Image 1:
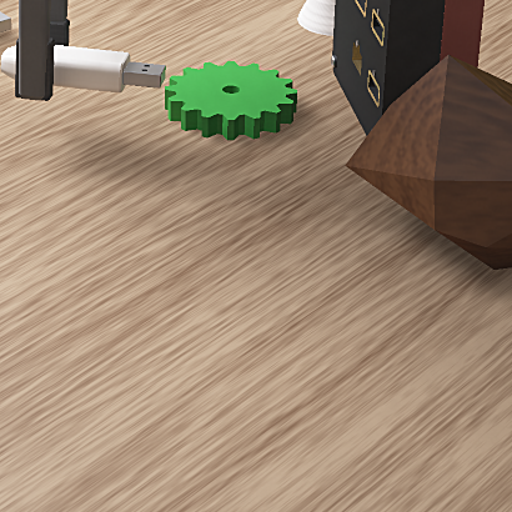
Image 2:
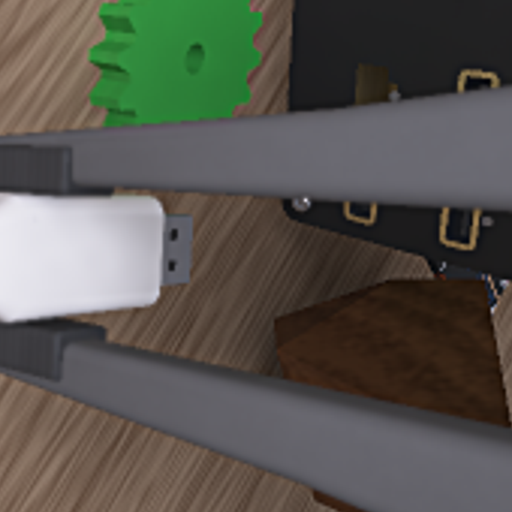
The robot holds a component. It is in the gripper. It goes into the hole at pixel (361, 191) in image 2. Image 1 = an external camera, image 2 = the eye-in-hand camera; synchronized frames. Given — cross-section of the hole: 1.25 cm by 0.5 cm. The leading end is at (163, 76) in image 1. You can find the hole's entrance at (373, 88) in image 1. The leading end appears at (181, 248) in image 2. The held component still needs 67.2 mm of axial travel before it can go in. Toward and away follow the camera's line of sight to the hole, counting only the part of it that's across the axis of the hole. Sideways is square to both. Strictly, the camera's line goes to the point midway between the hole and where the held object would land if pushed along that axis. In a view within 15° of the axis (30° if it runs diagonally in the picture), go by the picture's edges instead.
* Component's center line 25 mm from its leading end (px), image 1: (85, 68)
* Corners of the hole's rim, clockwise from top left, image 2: (353, 162), (375, 167), (370, 220), (349, 214)
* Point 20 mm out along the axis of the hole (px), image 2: (310, 216)
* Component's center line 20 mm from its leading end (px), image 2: (109, 251)
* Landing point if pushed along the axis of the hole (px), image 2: (382, 154)
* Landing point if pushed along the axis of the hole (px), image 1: (367, 65)

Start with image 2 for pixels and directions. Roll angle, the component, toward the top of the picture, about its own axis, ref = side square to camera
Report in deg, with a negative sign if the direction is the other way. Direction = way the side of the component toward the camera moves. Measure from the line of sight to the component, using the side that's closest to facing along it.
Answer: -8

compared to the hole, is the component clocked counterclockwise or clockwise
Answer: counterclockwise

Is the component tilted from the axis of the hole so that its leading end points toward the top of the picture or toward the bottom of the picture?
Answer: Down

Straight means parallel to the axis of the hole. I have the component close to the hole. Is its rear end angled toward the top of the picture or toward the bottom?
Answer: Top

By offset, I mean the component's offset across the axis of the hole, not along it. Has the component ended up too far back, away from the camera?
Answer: No

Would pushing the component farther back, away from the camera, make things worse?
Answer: No

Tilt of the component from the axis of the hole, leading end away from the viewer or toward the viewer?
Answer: Away

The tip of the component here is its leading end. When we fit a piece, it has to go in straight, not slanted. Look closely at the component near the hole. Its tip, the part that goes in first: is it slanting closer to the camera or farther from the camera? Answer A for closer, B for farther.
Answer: B
